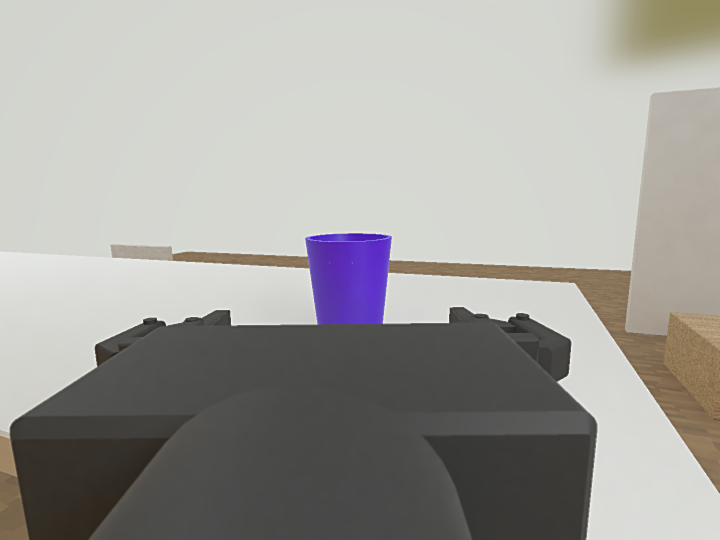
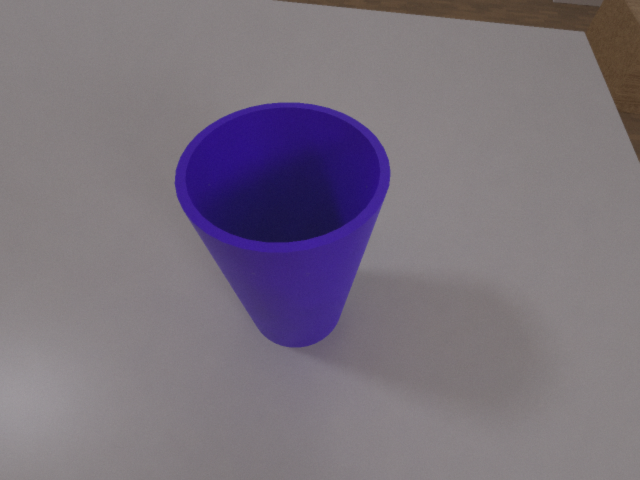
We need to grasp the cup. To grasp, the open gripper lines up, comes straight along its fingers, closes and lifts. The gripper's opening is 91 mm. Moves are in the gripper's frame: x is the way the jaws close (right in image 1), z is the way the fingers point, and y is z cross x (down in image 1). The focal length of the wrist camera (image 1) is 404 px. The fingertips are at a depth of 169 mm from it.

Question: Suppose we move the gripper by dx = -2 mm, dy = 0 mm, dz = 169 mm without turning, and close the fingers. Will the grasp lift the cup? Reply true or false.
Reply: true

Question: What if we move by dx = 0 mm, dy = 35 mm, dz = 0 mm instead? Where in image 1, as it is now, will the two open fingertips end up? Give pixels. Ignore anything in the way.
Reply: (236, 397) and (446, 395)

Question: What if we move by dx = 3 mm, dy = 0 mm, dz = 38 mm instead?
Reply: (259, 297) and (438, 295)
